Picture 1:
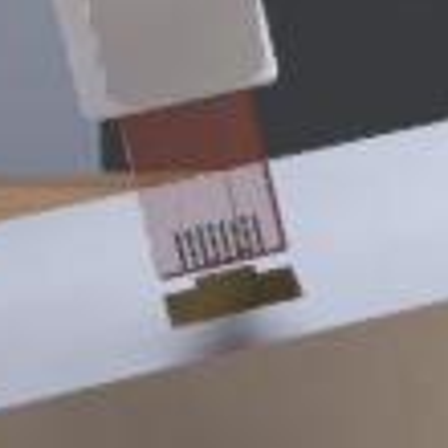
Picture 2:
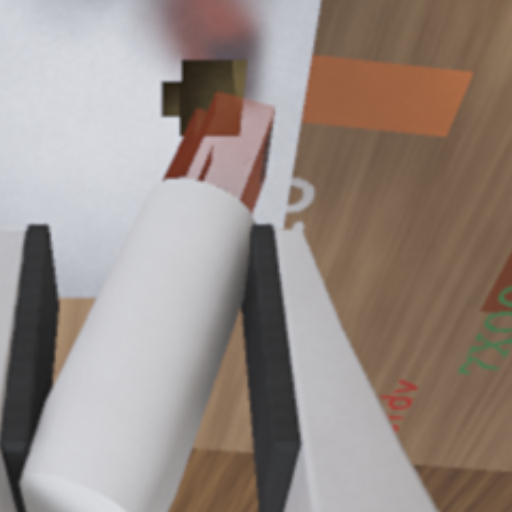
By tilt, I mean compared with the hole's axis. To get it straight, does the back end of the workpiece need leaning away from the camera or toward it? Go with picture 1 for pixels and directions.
Toward the camera

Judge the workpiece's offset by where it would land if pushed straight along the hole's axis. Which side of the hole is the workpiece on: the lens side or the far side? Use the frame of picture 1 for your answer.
the lens side

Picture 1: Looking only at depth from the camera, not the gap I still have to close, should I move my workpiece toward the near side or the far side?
Toward the far side.

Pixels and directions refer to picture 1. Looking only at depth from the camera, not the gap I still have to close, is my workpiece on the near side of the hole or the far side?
It's on the near side.
